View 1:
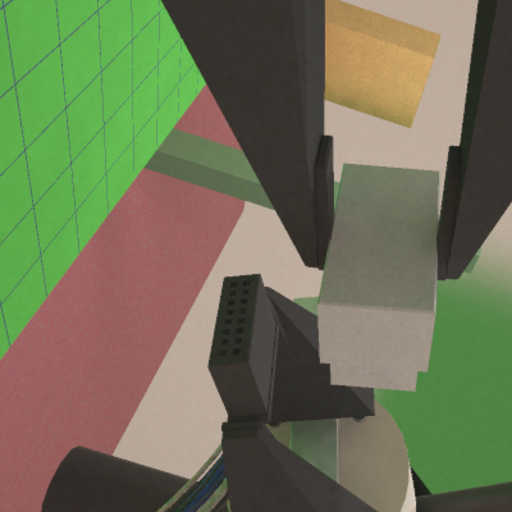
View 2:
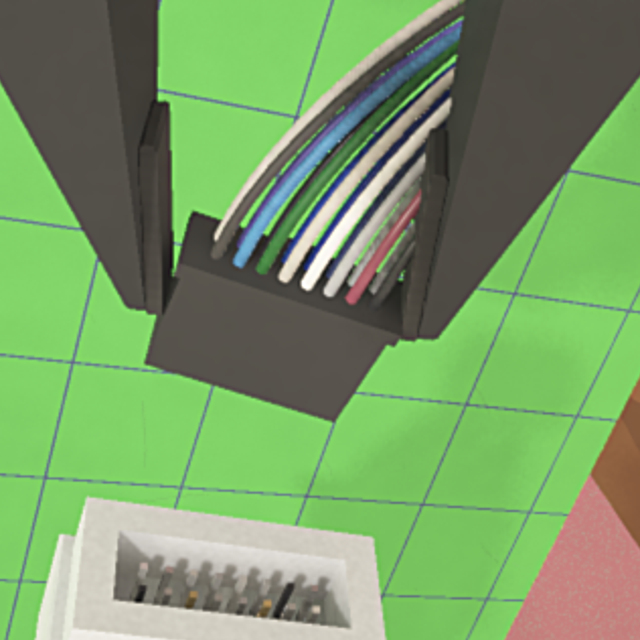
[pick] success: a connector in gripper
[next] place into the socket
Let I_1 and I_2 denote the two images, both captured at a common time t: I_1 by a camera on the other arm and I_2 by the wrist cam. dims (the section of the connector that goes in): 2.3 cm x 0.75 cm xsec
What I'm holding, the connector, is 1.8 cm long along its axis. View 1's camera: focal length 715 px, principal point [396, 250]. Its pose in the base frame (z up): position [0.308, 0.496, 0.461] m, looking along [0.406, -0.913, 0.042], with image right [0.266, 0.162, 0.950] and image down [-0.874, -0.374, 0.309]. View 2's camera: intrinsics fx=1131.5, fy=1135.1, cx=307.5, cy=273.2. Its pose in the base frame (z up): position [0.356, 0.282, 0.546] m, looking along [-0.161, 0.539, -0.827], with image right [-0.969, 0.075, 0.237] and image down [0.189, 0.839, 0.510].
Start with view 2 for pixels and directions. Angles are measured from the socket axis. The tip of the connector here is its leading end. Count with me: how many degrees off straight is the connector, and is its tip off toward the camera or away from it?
6.9 degrees, away from the camera.
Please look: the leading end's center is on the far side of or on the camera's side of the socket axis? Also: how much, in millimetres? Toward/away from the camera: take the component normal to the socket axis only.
far side, 27 mm
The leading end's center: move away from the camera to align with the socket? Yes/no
no
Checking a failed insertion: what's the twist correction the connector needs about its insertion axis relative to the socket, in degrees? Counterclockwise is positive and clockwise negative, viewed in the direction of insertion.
6.8°
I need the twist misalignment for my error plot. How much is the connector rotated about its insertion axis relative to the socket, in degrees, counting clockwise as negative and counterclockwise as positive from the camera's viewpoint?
-6.8°
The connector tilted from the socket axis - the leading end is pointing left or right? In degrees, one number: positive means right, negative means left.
-5.4
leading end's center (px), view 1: [235, 316]
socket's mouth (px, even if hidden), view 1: [380, 319]
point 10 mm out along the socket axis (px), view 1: [378, 350]
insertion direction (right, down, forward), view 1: [0.05, -0.69, -0.72]
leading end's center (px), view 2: [244, 370]
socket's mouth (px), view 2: [235, 579]
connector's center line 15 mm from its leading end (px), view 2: [287, 289]
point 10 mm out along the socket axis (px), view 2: [262, 516]
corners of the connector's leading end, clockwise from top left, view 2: [155, 316], [338, 374], [333, 424], [142, 365]
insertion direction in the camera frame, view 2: [-0.29, 0.74, 0.61]
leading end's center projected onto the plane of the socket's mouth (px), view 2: [241, 378]
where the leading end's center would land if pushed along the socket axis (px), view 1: [234, 311]
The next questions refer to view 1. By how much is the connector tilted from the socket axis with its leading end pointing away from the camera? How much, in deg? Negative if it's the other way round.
4.7
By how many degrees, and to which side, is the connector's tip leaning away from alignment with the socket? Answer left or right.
7.4 degrees, left
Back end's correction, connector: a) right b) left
b
